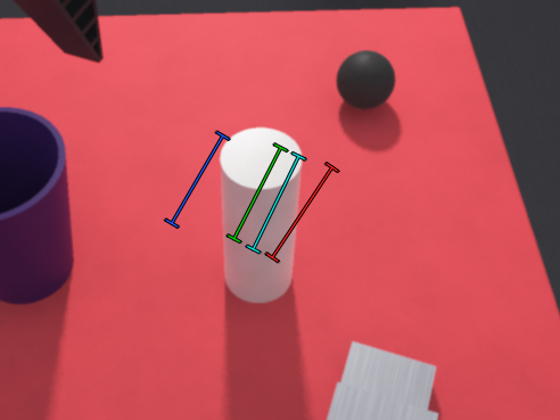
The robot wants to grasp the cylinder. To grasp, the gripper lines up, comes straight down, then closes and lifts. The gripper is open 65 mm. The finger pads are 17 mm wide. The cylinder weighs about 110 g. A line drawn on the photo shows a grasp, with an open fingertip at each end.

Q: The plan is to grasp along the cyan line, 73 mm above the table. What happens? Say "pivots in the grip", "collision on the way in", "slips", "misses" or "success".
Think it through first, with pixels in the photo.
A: Open fingertips: (253, 249) and (298, 156)
Way in: clear.
The fingers overlap it by 29 mm from their tips.
Width at the pads: 38 mm
Once gripped, the pads press on it head-on.
Weight: about 110 g
Center of mass: (259, 221), 10 mm horizontally from the middle of where it's gripped
The pads can hold that.
Answer: success
